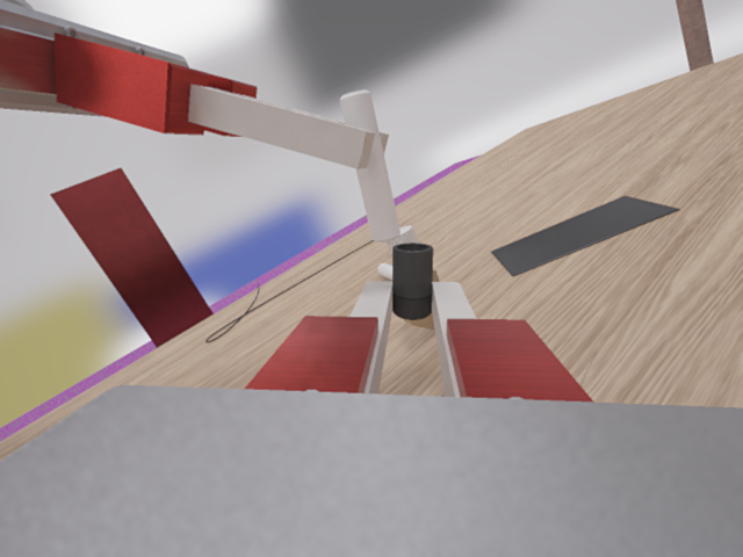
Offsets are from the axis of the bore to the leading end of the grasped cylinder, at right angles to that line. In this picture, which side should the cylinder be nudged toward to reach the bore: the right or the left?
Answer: It should be nudged toward the right.

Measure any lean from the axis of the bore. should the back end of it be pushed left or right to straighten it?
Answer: right

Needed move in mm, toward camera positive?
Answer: -11.2 mm

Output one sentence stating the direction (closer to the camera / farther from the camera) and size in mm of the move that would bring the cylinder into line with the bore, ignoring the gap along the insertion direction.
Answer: Move it 11.2 mm farther from the camera.
